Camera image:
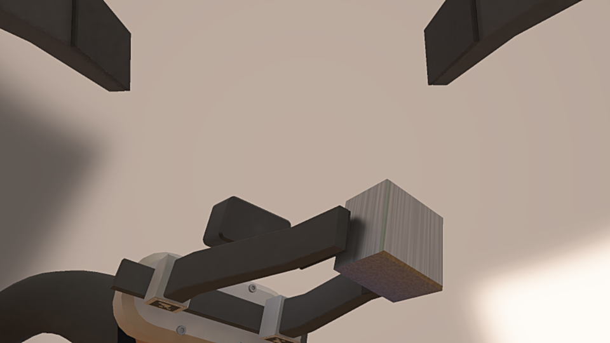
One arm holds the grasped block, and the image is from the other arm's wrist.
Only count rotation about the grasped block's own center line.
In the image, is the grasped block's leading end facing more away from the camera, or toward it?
Toward

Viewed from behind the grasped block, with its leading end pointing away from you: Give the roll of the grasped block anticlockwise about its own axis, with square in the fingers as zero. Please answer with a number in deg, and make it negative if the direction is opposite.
6

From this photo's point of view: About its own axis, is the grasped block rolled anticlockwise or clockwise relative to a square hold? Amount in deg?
Clockwise, 6°

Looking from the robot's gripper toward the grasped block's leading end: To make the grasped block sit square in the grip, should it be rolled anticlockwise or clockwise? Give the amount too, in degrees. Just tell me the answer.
Clockwise, 6°
